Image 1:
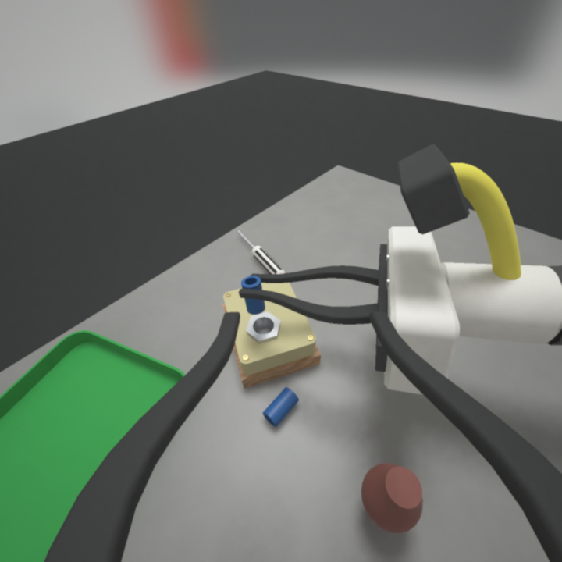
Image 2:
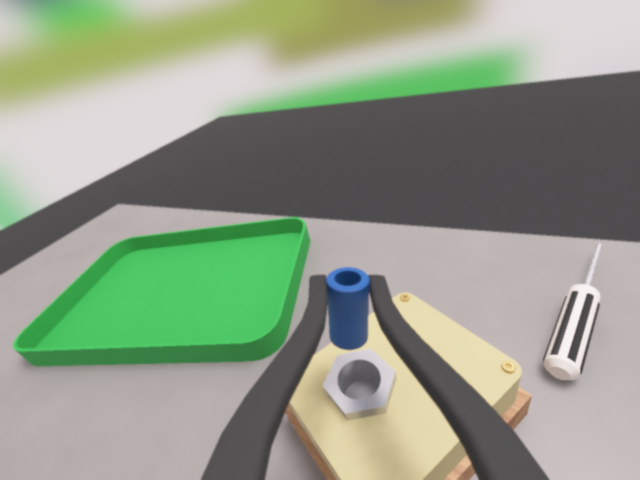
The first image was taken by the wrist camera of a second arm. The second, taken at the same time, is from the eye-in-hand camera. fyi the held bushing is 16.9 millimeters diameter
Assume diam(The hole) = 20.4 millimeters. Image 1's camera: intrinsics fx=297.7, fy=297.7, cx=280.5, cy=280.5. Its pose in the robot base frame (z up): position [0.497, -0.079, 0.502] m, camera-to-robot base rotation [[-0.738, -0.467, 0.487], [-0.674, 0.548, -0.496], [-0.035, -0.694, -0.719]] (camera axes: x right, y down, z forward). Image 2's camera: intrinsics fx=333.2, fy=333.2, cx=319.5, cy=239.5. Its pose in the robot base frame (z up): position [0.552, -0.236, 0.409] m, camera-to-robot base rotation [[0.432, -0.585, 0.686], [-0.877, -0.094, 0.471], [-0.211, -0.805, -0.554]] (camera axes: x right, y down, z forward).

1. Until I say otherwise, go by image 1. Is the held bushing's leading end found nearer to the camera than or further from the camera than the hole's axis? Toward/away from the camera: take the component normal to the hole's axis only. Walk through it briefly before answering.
Image 1: tip at [256, 308], hole at [263, 325]
Image 2: tip at [348, 335], hole at [358, 378]
Let g be the gap along the axis, d the offset away from image 1's camera, and s the offset to the right in image 1
s ≈ -4.5 mm
In image 1 it looks 16.0 mm out along the axis: 0.59 g + 0.81 d + 0.01 s = 16.0
In image 2 it looks 0.3 mm across the axis (right is positive): 0.95 d + 0.31 s = 0.3
Solving: g = 24.7 mm, d = 1.8 mm
So: further

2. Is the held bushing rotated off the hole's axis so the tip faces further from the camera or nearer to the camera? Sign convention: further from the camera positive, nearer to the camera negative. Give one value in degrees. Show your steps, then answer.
If it were straight, the held bushing would be seen about 39° from end-on
It's seen about 50° from end-on
Its tail end leans 50 - 39 = 11° further from the camera, so its tip points nearer to the camera
So: -11

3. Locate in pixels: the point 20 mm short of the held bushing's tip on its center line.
[252, 290]

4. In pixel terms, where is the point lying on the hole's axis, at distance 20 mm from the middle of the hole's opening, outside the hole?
[261, 312]

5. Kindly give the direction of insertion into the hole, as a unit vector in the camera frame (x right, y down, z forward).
[0.03, 0.69, 0.72]

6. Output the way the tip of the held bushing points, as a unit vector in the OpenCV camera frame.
[0.10, 0.81, 0.58]

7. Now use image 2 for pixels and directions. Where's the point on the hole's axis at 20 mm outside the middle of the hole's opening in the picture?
[352, 351]

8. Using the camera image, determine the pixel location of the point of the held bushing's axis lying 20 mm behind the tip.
[348, 298]

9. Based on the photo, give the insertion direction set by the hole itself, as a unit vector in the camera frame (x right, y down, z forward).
[0.21, 0.81, 0.55]

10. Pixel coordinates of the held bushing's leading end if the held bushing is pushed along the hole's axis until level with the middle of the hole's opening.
[357, 369]

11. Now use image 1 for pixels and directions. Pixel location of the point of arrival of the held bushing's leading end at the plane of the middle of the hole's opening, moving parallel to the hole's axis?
[258, 324]

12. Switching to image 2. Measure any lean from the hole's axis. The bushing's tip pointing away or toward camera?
toward

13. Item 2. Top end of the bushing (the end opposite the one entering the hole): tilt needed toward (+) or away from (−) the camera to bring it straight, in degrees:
5°

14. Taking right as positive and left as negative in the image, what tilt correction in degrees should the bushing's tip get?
10°

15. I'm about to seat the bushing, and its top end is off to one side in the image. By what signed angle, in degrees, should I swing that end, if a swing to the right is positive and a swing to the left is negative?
-10°
